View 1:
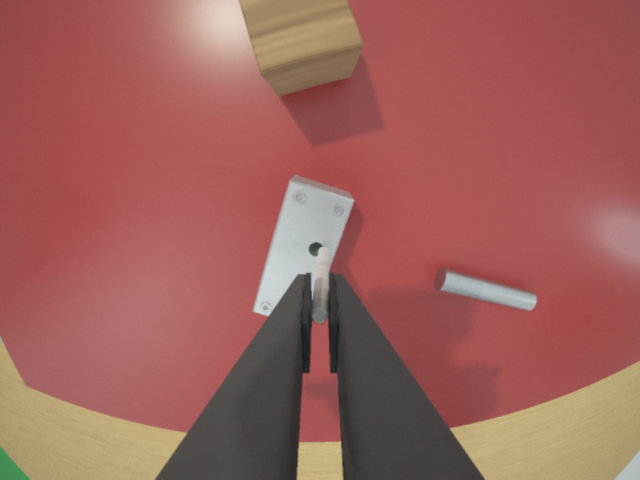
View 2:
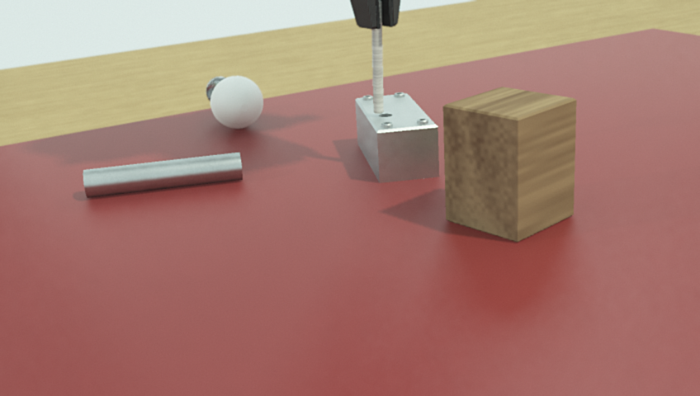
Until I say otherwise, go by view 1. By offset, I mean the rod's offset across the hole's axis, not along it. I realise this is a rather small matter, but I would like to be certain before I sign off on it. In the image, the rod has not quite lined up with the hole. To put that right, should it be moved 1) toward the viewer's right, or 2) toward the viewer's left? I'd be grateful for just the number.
2
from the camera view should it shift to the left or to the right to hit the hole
to the left
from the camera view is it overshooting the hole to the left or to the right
to the right
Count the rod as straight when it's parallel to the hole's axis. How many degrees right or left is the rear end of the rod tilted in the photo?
2° left.
